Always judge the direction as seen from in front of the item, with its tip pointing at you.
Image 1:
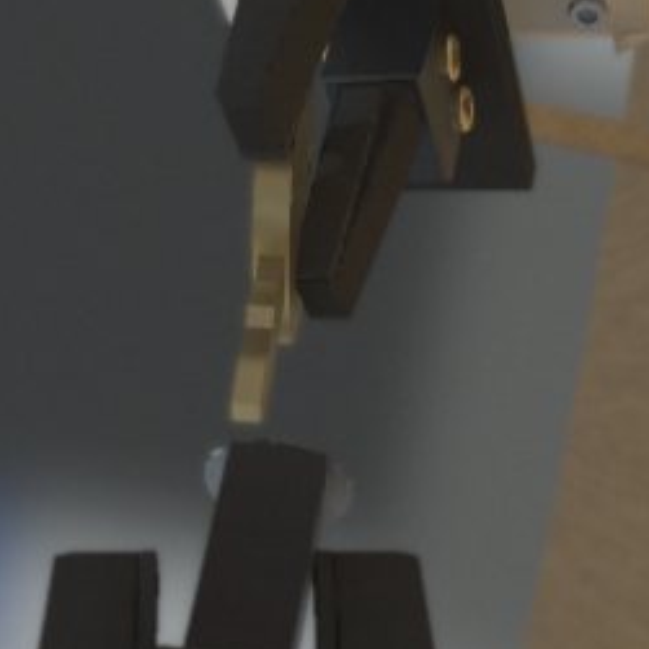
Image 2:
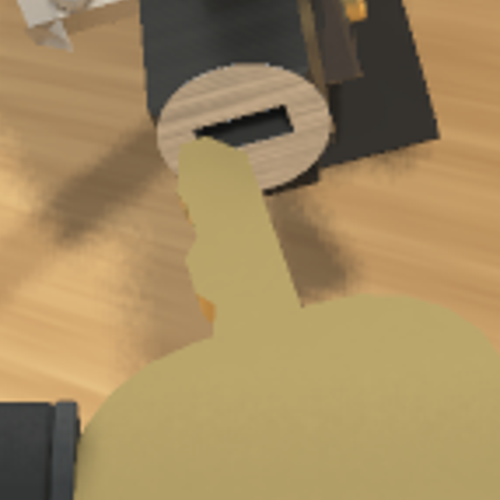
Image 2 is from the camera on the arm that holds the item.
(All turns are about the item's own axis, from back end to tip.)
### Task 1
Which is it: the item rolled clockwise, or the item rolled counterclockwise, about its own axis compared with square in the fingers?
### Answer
Clockwise
